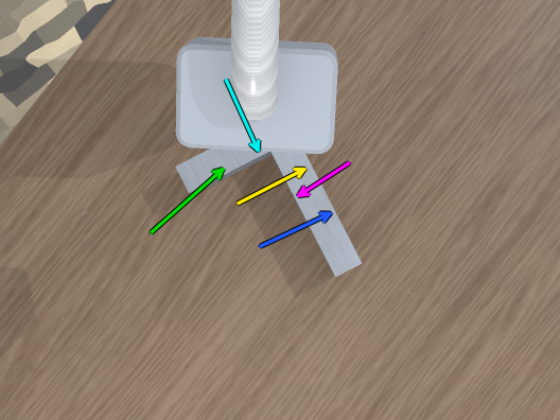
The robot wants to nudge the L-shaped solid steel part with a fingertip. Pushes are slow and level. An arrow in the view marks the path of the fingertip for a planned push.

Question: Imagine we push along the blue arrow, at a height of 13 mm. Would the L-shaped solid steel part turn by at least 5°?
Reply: Yes
